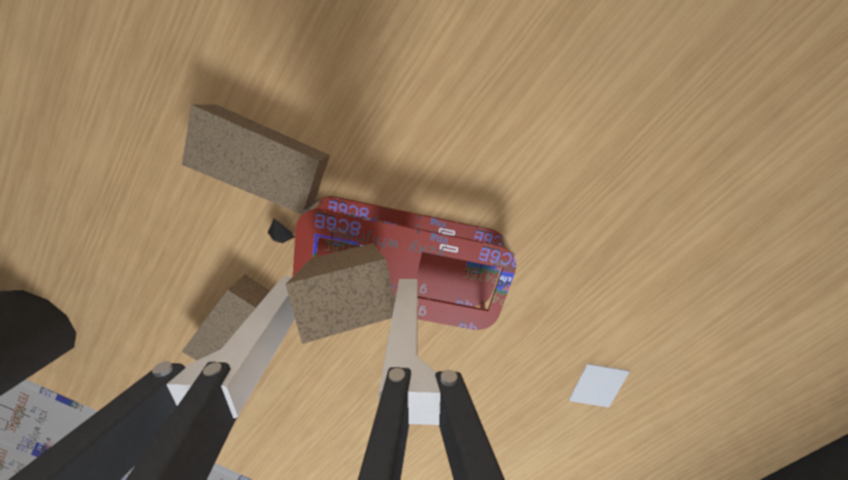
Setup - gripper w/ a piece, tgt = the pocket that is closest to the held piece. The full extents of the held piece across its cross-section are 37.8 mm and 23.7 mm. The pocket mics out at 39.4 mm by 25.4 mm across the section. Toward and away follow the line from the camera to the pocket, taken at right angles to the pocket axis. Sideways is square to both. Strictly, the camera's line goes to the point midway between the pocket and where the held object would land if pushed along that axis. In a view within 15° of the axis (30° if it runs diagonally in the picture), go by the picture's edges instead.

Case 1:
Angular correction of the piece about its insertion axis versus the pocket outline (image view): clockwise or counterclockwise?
clockwise
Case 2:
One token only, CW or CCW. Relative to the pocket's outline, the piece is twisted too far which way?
CCW
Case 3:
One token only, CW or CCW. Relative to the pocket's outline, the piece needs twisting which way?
CW
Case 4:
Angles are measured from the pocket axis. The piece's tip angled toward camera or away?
away
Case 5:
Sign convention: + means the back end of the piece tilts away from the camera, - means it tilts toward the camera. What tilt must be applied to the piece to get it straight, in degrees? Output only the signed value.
+23
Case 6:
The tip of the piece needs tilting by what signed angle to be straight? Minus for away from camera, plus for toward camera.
+23°
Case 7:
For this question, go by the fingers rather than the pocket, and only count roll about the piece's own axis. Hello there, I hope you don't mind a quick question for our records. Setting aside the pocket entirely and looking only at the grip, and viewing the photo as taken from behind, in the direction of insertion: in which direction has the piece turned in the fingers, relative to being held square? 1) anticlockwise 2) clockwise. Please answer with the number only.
1
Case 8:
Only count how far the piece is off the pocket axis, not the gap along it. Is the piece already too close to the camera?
Yes
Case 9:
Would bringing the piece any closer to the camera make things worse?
Yes
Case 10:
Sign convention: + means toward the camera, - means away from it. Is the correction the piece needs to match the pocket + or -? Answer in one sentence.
The correction is -.
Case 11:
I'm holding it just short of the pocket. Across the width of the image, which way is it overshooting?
To the right.
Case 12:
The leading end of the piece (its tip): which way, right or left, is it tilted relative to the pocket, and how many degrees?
Left, 3°
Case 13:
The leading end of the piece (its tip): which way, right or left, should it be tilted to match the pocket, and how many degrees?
Right, 3°
